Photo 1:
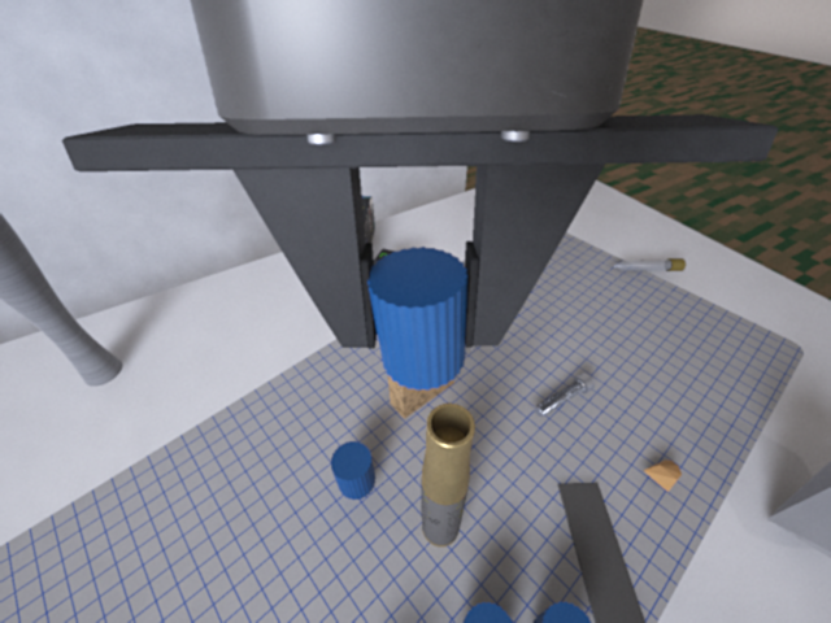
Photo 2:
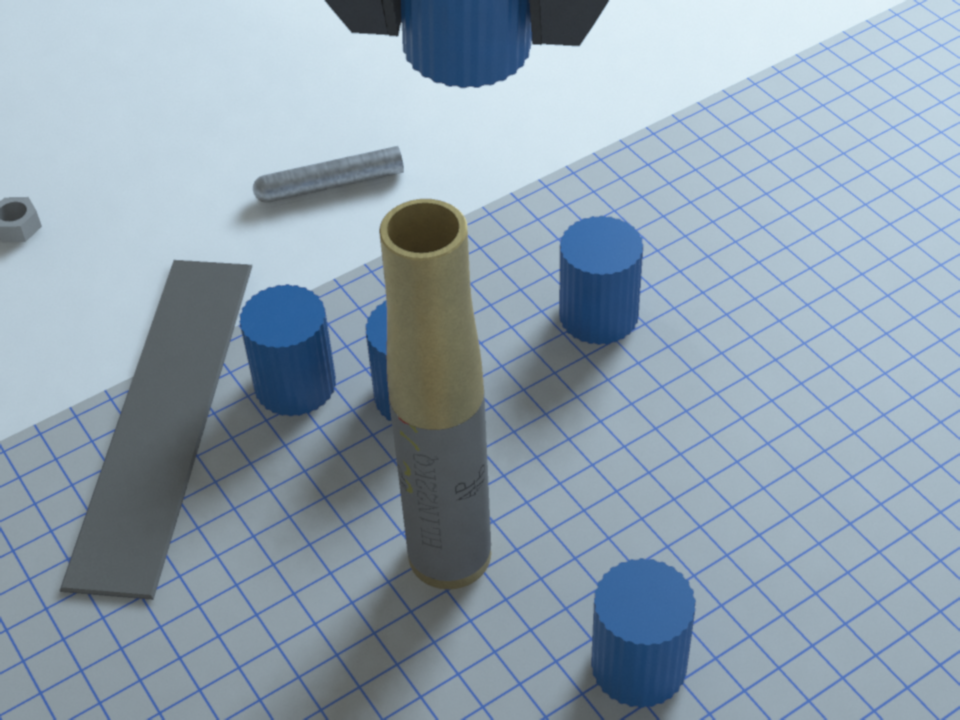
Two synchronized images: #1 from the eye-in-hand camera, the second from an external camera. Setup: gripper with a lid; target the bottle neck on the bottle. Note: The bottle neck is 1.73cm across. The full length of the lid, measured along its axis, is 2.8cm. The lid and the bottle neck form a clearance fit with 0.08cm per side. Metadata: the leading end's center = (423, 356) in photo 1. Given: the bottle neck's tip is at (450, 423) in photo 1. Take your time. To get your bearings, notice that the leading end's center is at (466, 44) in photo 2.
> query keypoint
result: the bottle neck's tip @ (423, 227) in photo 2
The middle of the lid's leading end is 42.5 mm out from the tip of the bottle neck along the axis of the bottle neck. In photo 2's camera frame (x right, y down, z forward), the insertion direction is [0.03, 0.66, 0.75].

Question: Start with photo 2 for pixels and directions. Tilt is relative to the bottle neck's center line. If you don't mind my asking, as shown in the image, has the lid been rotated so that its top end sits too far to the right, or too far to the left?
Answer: Its top end sits 2° too far to the right.
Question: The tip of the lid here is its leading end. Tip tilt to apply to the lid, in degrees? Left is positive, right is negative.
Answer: -2°
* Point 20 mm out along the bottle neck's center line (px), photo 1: (453, 392)
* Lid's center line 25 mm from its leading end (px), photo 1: (417, 285)
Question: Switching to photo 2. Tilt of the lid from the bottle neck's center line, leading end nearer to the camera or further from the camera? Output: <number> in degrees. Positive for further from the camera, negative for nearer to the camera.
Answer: 3
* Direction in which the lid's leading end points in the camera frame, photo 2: [-0.01, 0.61, 0.79]
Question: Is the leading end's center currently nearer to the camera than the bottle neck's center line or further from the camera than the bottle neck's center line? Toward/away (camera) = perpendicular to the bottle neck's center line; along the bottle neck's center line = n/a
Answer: Further
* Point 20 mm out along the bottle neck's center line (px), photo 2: (416, 149)
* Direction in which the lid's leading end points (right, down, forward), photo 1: [0.07, 0.74, 0.67]
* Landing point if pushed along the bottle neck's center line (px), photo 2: (474, 220)
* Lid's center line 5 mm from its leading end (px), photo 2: (466, 22)
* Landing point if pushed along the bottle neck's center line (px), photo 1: (423, 432)
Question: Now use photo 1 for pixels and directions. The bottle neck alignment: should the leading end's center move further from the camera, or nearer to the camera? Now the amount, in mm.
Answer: Further, 3.9 mm
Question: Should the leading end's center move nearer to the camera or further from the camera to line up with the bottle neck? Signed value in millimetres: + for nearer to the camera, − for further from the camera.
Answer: -3.9
